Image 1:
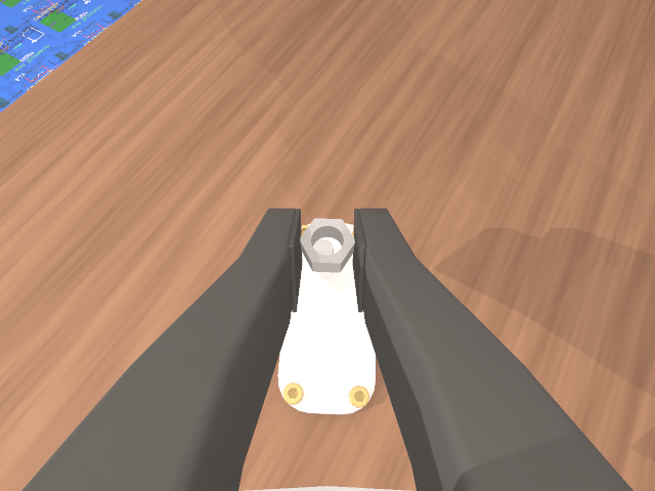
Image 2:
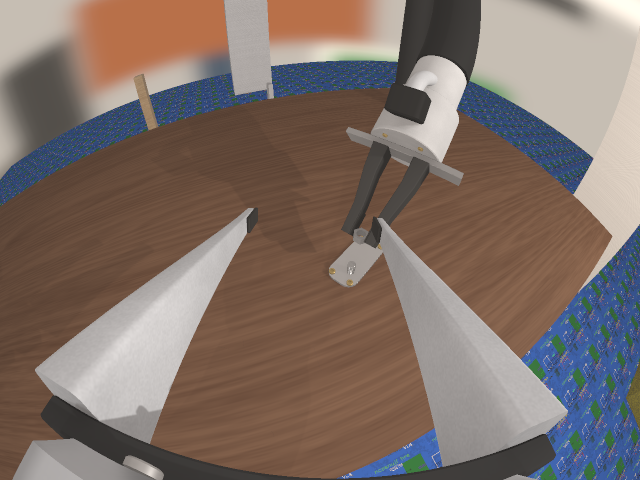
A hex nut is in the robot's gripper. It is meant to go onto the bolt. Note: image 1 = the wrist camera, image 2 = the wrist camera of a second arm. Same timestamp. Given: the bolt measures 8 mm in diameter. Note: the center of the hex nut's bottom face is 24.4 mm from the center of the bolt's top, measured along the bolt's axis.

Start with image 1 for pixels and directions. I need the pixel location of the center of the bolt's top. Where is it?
(322,249)
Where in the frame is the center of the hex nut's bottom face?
(327,250)
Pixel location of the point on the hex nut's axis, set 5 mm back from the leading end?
(327,243)
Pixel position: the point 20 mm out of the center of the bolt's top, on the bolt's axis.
(322,221)
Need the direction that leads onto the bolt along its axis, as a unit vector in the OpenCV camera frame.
[-0.02, 0.42, 0.91]
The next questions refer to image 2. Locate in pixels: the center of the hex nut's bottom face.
(360,238)
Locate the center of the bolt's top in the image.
(351,264)
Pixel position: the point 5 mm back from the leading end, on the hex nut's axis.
(360,234)
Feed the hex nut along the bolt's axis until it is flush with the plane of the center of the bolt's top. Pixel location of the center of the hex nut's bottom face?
(357,255)
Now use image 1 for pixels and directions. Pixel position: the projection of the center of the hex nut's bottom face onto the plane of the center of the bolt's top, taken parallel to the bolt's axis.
(326,281)
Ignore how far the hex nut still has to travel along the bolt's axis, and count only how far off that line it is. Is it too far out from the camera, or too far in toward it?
Too far in toward the camera, 11.6 mm.
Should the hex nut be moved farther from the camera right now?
Yes
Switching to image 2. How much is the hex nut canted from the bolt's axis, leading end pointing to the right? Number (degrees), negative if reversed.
-1
